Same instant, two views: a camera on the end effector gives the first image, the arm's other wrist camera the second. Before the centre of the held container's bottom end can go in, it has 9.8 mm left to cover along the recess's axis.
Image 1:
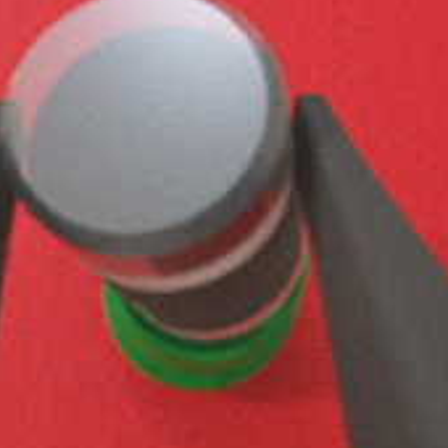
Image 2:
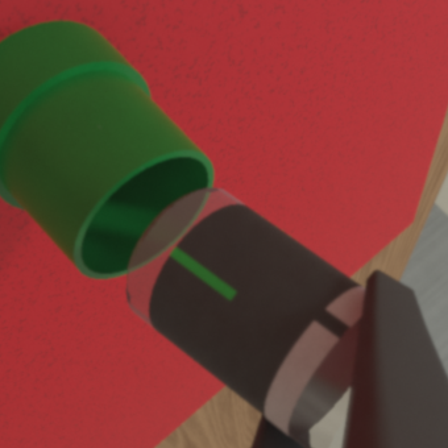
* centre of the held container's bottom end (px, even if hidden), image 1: (209, 245)
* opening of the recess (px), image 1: (206, 259)
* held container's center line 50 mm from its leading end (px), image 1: (144, 123)
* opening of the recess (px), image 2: (147, 218)
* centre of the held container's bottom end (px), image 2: (177, 250)
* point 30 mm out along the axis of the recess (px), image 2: (240, 317)
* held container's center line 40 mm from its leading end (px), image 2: (325, 359)
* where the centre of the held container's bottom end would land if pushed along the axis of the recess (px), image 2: (147, 217)
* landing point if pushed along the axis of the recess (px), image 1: (206, 259)
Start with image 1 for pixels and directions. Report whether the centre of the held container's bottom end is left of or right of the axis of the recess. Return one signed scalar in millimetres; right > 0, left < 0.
0.0
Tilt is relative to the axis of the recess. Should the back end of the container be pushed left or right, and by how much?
Right, 11°
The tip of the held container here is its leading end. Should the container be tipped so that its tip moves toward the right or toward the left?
Its tip should move toward the left.
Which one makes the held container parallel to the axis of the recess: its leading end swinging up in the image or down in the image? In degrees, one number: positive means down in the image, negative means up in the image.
-1
